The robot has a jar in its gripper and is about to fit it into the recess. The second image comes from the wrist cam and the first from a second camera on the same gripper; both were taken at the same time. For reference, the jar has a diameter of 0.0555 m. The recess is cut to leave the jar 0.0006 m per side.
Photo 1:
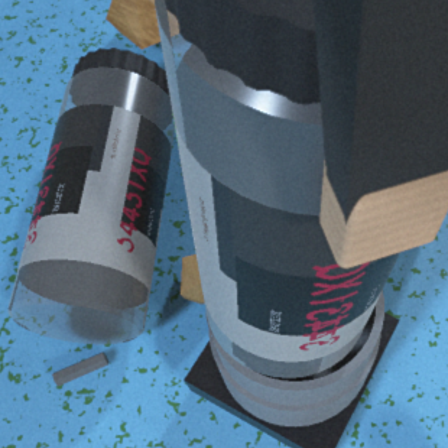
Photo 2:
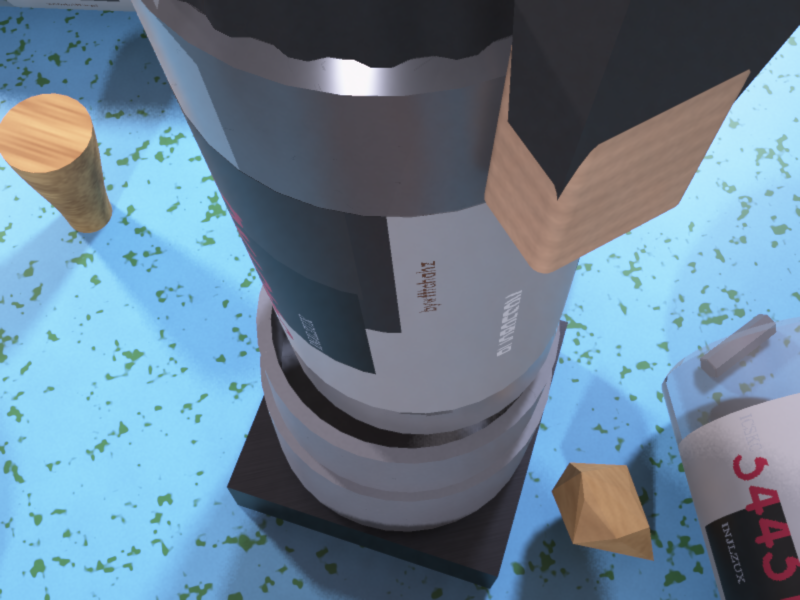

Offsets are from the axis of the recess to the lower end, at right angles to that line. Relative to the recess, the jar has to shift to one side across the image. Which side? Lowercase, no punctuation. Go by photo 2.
left

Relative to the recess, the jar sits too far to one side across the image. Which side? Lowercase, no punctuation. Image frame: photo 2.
right

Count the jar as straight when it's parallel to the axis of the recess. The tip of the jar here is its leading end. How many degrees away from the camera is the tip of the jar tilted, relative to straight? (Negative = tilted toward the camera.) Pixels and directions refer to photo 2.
3°

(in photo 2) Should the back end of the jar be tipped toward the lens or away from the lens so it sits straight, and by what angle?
Away from the lens, 3°

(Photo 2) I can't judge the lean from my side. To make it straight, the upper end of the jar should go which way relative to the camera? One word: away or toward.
away

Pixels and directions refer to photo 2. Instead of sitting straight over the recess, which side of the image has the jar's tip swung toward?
Right

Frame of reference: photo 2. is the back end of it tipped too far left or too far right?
left

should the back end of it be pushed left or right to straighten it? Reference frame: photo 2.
right

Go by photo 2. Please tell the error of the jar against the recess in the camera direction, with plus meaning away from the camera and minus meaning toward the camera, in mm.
+1.7 mm
